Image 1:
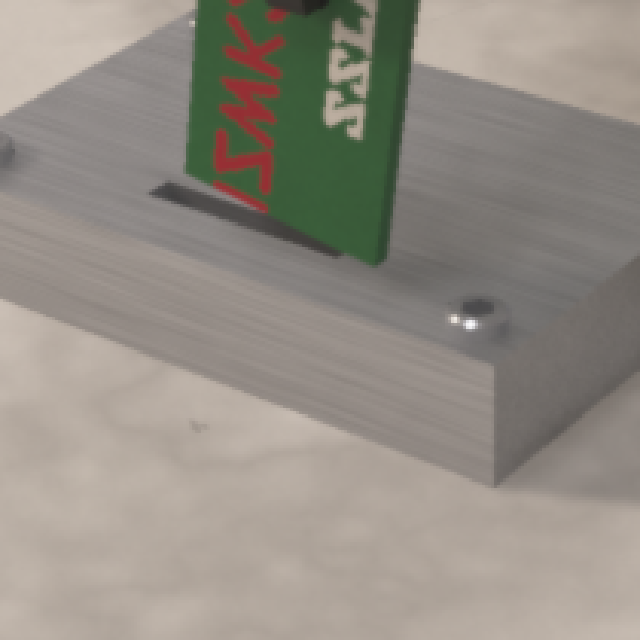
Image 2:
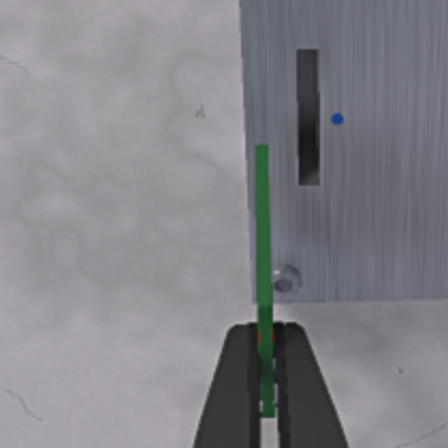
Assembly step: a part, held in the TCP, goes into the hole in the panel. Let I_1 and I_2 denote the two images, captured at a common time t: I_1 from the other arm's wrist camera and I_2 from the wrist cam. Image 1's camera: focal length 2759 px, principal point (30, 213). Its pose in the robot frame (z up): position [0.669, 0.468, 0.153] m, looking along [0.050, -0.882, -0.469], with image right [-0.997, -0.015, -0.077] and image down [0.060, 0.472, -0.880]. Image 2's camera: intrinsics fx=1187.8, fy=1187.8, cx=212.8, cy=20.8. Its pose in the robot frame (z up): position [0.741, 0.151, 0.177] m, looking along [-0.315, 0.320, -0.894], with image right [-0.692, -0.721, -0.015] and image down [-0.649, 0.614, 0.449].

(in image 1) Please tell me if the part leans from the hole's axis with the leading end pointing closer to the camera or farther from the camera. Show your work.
If it were straight, the part would be seen about 62° from end-on
It's seen about 56° from end-on
Its rear end leans 62 - 56 = 6° closer to the camera, so its leading end points farther from the camera
Answer: Farther
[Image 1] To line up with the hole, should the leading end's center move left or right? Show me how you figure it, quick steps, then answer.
Leading end at (283, 216), hole at (250, 218)
Gap along the axis ≈ 6.9 mm
Pushed straight in, it lands at (285, 276)
Its miss has a component of 33.1 px right
Scale that way ≈ 9.68 px/mm
Offset = 33.1 / 9.68 = 3.4 mm
Answer: Left
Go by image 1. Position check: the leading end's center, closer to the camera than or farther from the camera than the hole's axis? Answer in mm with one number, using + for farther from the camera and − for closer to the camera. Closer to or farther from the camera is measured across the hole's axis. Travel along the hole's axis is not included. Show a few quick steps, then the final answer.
Image 1: leading end at (283, 216), hole at (250, 218)
Image 2: leading end at (263, 200), hole at (308, 119)
Let g be the gap along the axis, d the offset away from image 1's camera, and s the offset to the right in image 1
s ≈ 3.4 mm
In image 1 it looks 0.0 mm out along the axis: 0.88 g + 0.48 d = 0.0
In image 2 it looks -8.5 mm across the axis (right is positive): 0.83 d + 0.56 s = -8.5
Solving: g = 6.8 mm, d = -12.5 mm
Answer: -12.5
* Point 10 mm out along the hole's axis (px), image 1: (246, 134)
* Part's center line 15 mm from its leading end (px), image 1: (296, 89)
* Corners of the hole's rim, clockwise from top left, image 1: (147, 193), (167, 181), (358, 244), (337, 258)
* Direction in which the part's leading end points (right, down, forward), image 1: [-0.03, 0.82, 0.57]
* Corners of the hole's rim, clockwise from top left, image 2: (296, 49), (319, 48), (320, 185), (298, 185)
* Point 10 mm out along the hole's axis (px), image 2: (312, 153)
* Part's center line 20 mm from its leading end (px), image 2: (265, 297)
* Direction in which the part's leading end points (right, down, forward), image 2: [0.02, -0.58, 0.81]
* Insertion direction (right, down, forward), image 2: [0.01, -0.45, 0.89]
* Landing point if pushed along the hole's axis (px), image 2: (262, 176)
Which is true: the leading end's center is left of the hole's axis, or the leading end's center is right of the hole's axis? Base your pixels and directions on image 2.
Left
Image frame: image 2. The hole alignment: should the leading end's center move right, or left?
Right
